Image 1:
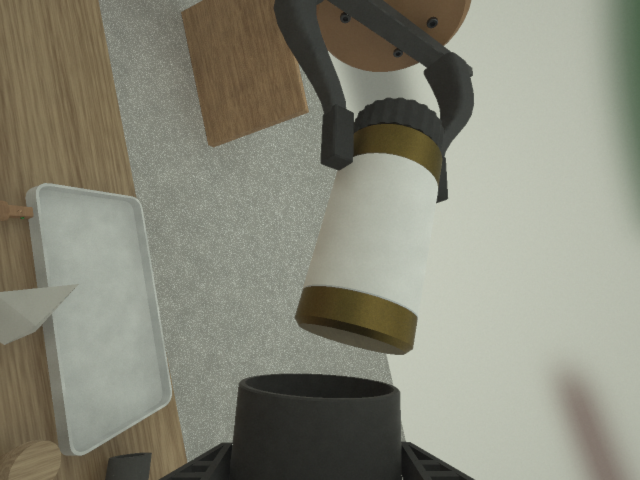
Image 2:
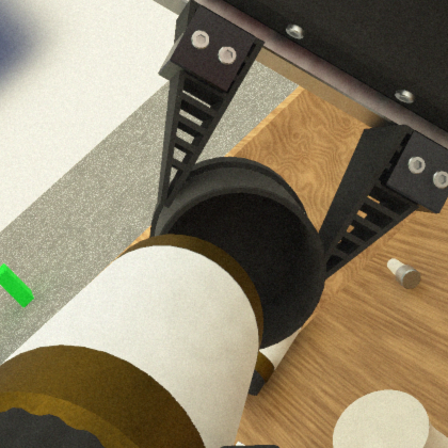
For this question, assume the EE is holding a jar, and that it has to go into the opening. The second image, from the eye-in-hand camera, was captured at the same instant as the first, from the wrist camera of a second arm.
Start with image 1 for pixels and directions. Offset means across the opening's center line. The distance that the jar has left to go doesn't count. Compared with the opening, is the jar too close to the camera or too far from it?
Too far

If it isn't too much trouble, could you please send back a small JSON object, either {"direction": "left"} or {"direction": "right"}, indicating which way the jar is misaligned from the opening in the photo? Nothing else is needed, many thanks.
{"direction": "right"}

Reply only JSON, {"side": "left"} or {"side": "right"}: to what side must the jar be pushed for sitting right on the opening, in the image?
{"side": "left"}

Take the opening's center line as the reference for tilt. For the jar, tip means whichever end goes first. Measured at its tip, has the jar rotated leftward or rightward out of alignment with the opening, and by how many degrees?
Leftward, 12°

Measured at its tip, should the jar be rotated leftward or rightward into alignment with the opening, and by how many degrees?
Rightward, 12°

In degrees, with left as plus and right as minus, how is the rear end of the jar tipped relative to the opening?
-12°

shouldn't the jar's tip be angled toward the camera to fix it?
no

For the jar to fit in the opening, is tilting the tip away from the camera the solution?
Yes
